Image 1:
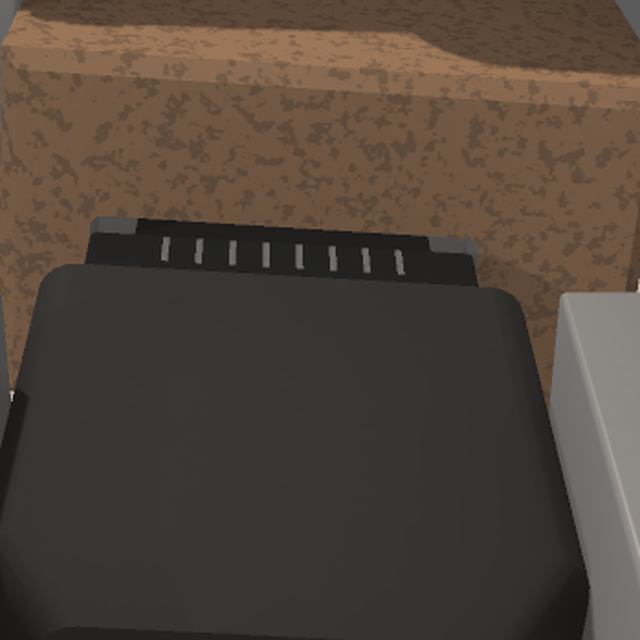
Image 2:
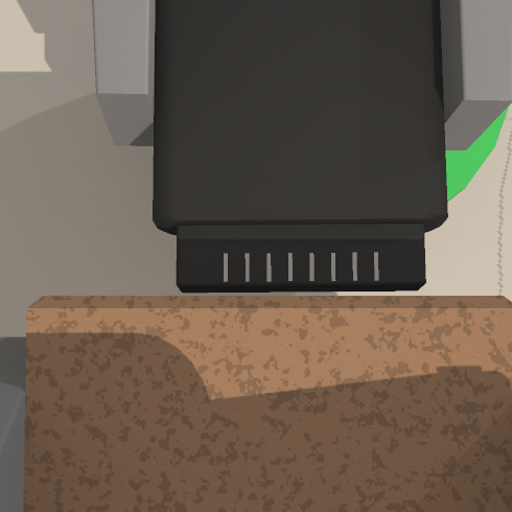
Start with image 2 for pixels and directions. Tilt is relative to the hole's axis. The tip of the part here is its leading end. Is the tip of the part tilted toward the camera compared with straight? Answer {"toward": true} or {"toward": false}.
{"toward": true}
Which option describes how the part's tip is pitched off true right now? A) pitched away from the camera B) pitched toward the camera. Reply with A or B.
B
